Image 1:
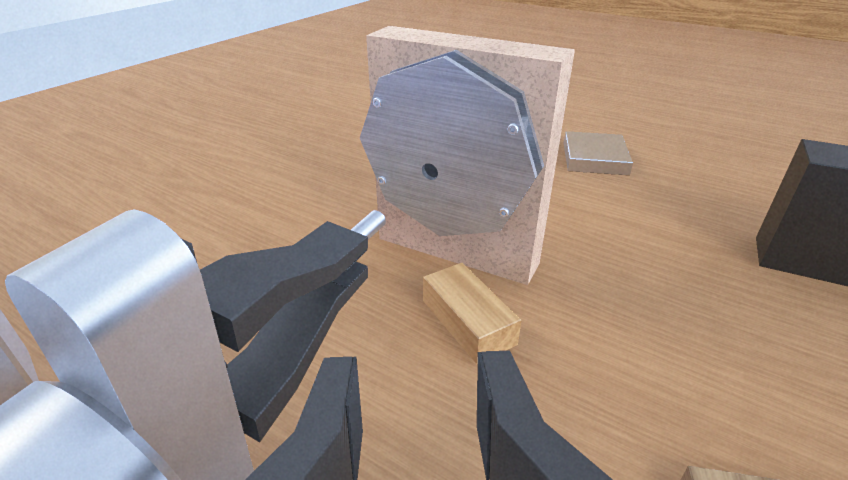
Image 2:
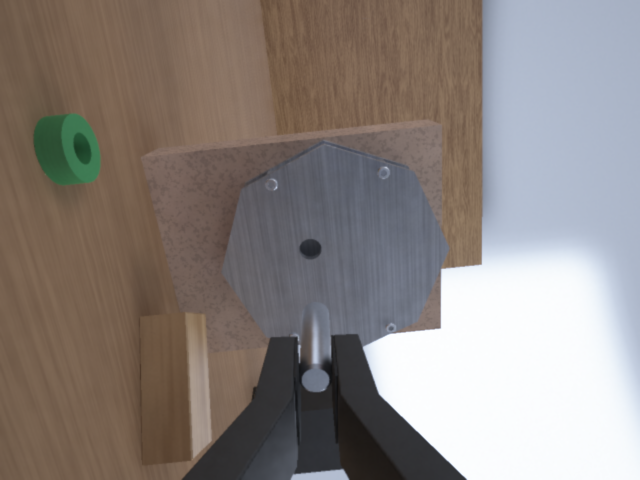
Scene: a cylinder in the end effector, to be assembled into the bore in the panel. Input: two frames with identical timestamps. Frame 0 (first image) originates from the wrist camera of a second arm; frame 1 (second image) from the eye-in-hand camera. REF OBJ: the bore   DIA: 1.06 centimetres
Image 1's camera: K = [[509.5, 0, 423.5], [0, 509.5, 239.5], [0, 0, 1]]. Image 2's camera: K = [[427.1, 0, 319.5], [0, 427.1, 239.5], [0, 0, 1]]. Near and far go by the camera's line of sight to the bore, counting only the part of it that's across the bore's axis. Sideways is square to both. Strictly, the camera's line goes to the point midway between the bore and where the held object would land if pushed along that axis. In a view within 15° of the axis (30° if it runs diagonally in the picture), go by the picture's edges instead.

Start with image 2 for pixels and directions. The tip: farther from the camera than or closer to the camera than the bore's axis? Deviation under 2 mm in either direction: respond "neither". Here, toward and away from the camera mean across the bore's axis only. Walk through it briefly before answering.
Image 2: tip at (315, 312), bore at (310, 249)
Image 1: tip at (379, 217), bore at (429, 171)
Let g be the gap along the axis, d the offset away from image 2's camera, and s the offset to the right in image 2
s ≈ 1.2 mm
In image 2 it looks 22.0 mm out along the axis: 0.38 g + 0.92 d - 0.01 s = 22.0
In image 1 it looks 34.0 mm out along the axis: 0.62 g - 0.46 d - 0.64 s = 34.0
Solving: g = 56.5 mm, d = 0.6 mm
So: neither
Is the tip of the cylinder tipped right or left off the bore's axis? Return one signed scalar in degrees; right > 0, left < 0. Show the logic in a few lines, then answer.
Tip at (315, 312)
30 mm back along its center line: (315, 365)
If it were straight, that would be at (317, 367)
The difference has a component of 2.3 px left
At about 3.55 px/mm, that's 2.3 / 3.55 = 0.6 mm
Its tail end leans asin(0.6 / 30) = 1° that way, so its tip points right
So: 1
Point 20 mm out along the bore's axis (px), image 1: (413, 186)
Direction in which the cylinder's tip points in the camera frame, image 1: [0.49, -0.52, 0.70]
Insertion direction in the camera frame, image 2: [-0.03, -0.36, 0.93]
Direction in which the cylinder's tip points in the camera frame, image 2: [-0.01, -0.33, 0.94]
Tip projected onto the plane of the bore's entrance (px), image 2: (312, 249)
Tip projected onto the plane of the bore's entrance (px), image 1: (430, 170)
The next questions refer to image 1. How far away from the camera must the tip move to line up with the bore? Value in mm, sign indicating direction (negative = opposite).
1.1
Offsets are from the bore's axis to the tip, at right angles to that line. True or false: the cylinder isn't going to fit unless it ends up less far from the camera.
False
